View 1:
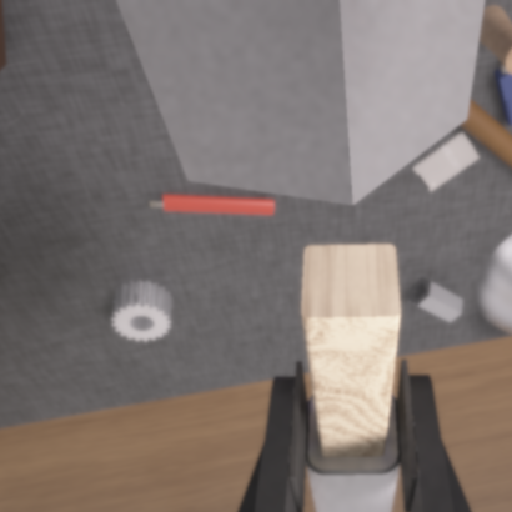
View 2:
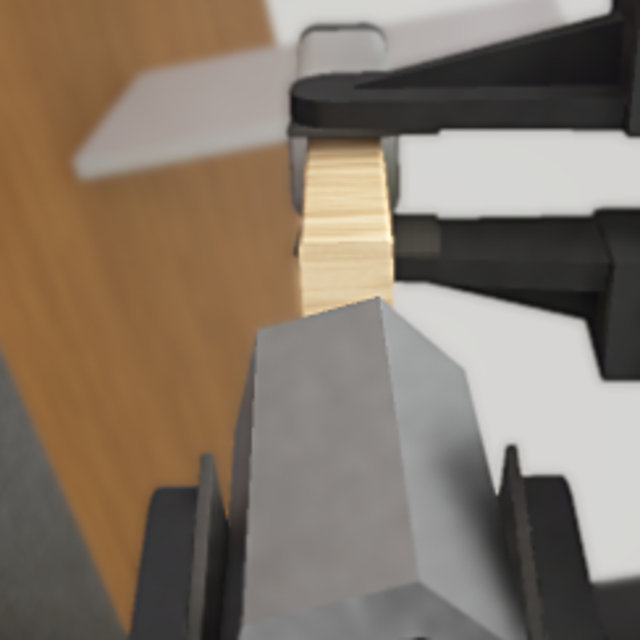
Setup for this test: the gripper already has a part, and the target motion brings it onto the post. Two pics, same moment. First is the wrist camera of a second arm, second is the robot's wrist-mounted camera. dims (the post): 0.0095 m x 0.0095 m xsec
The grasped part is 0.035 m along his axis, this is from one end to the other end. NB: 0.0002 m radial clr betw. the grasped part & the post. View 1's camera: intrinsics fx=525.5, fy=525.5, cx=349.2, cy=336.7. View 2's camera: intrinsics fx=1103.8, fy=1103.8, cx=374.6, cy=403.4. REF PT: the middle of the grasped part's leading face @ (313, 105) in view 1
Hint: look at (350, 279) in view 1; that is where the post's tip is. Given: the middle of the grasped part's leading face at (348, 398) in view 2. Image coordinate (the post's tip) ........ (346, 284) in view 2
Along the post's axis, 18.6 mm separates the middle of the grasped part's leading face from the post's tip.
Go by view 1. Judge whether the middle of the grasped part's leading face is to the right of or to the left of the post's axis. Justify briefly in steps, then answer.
Leading end at (313, 105), post at (350, 279)
Gap along the axis ≈ 18.6 mm
Pushed straight on, it lands at (325, 278)
Its miss has a component of 24.7 px to the left
Scale that way ≈ 10.01 px/mm
Offset = 24.7 / 10.01 = 2.5 mm
So: left
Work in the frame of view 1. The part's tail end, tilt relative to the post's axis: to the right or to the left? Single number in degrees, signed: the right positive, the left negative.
-3
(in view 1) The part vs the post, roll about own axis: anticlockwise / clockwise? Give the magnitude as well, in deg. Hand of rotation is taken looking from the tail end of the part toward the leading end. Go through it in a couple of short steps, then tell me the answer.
Across its leading end, its midline runs from (181, 133) to (438, 79)
Matched to the post, that would run from (182, 113) to (445, 98)
So it's rolled about 14° anticlockwise
So: anticlockwise, 14°
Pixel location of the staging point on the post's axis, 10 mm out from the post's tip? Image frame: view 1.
(349, 200)
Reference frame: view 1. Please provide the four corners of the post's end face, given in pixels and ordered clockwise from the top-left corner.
(304, 245), (395, 244), (401, 316), (300, 318)
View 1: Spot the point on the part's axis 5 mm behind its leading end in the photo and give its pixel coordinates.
(304, 33)
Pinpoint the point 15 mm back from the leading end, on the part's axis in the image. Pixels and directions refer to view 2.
(356, 503)
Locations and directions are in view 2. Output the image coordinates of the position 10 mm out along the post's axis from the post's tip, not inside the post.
(347, 329)
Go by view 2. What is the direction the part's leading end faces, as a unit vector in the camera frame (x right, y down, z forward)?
[-0.06, -0.56, 0.83]
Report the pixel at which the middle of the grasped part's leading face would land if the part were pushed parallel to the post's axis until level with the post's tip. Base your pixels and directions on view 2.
(346, 306)
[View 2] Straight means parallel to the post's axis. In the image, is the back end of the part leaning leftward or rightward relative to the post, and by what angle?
Rightward, 2°
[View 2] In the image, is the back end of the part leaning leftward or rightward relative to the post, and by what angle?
Rightward, 2°
